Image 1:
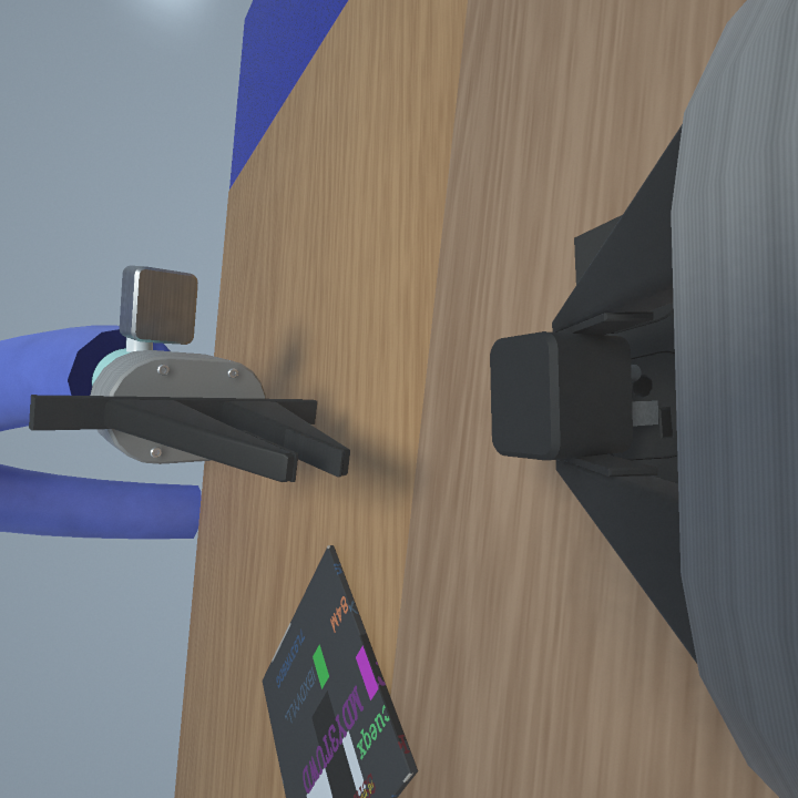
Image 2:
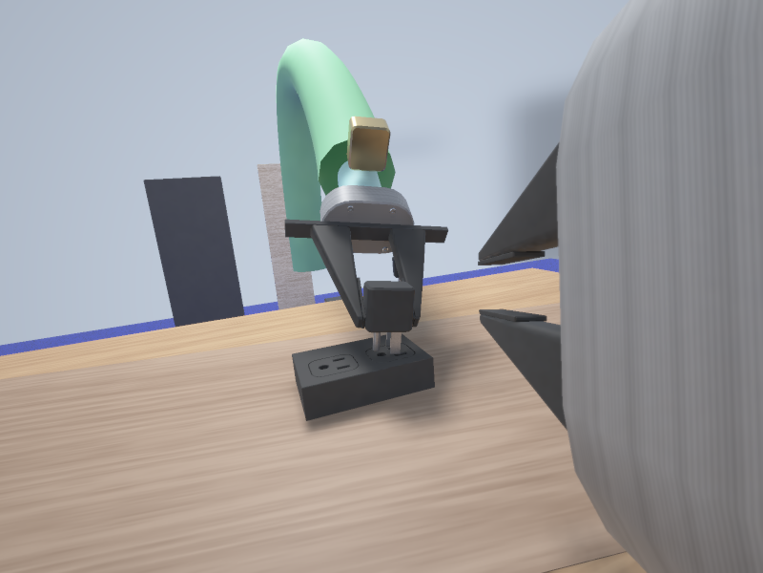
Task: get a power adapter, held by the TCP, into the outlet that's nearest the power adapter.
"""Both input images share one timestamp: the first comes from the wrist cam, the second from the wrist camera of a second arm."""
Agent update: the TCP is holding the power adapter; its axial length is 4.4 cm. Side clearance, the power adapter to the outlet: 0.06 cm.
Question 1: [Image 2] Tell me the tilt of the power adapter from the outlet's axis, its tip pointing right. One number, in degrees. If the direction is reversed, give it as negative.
-8.1
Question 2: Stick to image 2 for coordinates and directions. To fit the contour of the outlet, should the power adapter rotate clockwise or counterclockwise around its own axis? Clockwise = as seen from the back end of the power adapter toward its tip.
counterclockwise
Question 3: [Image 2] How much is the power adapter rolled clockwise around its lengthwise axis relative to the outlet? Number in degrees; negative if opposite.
7.8
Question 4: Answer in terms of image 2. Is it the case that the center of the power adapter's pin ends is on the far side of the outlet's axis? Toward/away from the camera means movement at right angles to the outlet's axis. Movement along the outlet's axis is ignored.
no
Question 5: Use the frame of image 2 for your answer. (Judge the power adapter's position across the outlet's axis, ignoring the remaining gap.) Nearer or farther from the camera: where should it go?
farther
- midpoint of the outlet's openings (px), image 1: (642, 406)
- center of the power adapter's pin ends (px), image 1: (635, 393)
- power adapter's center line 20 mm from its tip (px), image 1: (586, 395)
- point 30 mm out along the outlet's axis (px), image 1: (571, 393)
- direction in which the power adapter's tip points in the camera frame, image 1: [0.85, -0.01, 0.52]
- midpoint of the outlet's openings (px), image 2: (389, 352)
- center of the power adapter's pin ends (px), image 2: (384, 350)
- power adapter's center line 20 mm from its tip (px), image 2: (386, 320)
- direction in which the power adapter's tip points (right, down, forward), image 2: [-0.05, 0.98, 0.21]
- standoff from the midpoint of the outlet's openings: 2.4 mm
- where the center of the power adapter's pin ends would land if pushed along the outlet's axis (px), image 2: (385, 353)
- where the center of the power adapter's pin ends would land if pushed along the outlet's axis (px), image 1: (640, 395)
